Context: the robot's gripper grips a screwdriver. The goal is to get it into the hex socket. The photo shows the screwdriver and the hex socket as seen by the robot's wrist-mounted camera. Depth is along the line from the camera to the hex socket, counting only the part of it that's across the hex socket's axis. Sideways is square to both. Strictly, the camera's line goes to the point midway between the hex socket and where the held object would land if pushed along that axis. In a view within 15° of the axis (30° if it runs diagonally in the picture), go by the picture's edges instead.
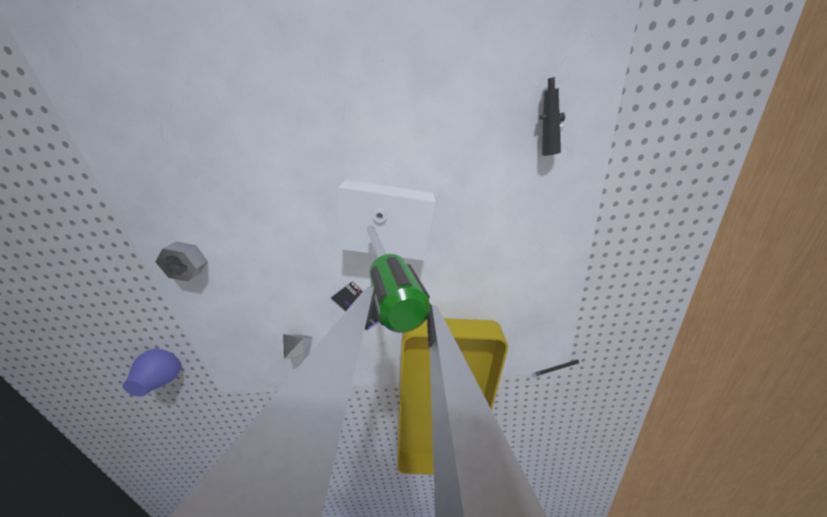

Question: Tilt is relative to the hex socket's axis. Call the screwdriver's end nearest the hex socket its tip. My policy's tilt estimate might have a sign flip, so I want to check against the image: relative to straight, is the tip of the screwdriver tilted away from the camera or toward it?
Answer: The tip is tilted away from the camera.
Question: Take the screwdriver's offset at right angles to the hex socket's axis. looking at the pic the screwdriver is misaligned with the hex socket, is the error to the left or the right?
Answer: to the left
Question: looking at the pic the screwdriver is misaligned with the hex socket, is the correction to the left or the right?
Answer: to the right
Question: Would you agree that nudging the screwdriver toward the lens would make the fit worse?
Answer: No
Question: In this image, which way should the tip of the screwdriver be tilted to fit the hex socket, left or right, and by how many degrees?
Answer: Right, 12 degrees
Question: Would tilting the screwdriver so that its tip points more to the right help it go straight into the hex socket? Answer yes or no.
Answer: yes
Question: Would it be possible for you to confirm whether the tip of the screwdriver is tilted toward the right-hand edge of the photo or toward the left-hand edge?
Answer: It is tilted toward the left-hand edge.
